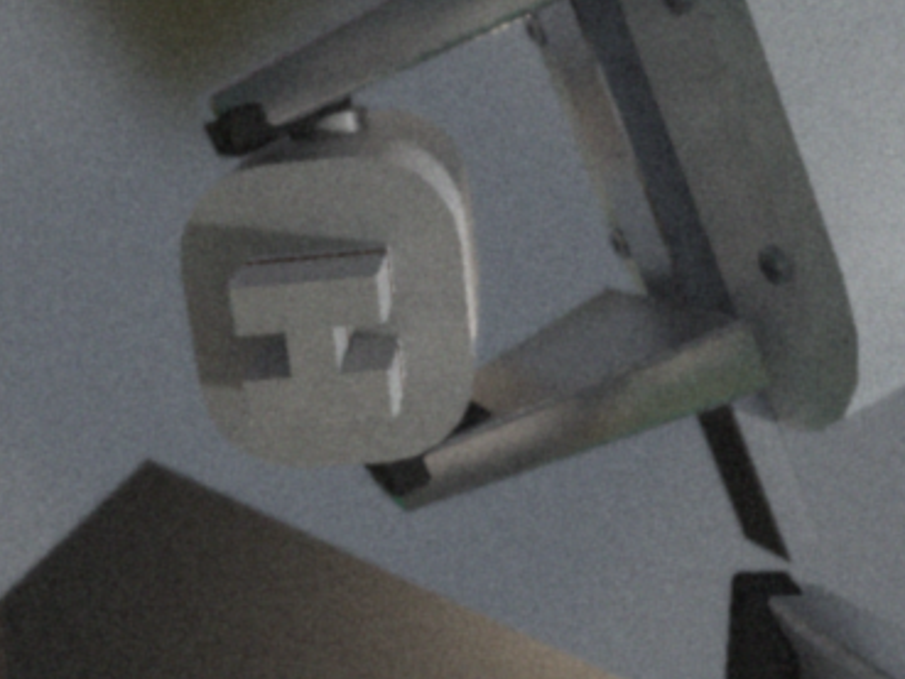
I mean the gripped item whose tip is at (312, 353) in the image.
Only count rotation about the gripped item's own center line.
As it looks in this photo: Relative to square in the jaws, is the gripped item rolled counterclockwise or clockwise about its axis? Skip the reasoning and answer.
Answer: clockwise
